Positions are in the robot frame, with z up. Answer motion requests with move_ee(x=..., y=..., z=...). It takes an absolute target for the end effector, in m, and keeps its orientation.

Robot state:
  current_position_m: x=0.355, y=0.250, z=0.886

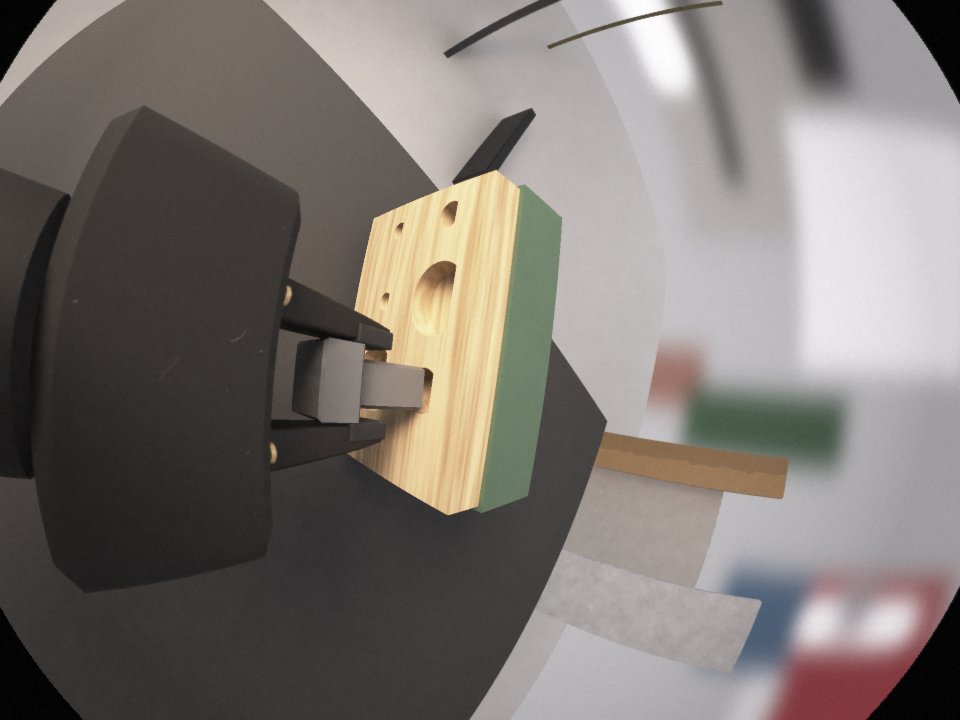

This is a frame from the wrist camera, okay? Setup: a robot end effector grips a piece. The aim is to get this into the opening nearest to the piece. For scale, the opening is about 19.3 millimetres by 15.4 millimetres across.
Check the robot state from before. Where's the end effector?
x=0.355, y=0.250, z=0.886
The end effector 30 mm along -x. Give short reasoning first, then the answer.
Now at x=0.355, y=0.250, z=0.886
Move by x=-0.030, y=0.000, z=0.000
x: 0.355 - 0.030 = 0.325
y: 0.250 + 0.000 = 0.250
z: 0.886 + 0.000 = 0.886
Final answer: move_ee(x=0.325, y=0.250, z=0.886)
